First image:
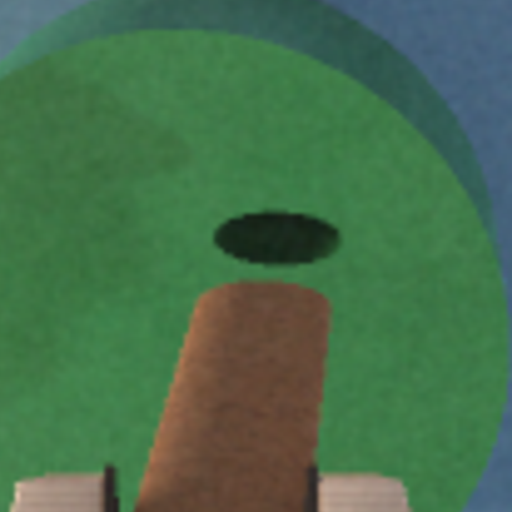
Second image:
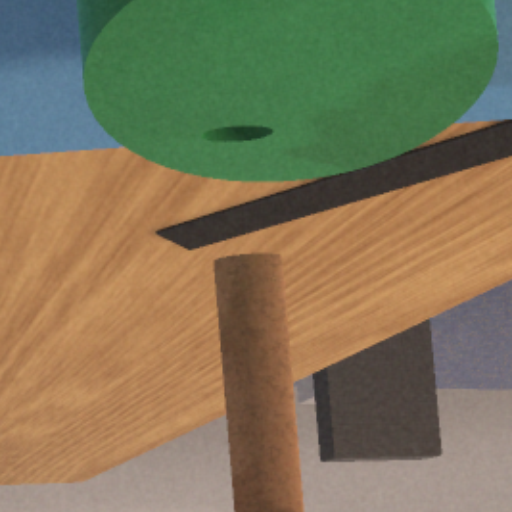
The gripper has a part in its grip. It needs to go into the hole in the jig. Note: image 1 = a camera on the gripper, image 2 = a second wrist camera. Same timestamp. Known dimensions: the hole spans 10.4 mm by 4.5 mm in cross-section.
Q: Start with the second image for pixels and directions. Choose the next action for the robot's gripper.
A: It's lined up and straight, so guide it straight in.
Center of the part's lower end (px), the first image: (264, 306)
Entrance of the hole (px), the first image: (277, 238)
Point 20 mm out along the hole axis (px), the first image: (261, 313)
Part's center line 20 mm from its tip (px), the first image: (245, 399)
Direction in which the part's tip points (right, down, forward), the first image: [0.06, -0.38, 0.92]
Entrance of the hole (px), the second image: (237, 133)
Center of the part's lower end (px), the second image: (247, 258)
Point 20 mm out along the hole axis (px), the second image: (249, 272)
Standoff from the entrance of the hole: 0.018 m
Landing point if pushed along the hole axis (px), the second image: (237, 133)
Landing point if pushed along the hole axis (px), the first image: (277, 240)
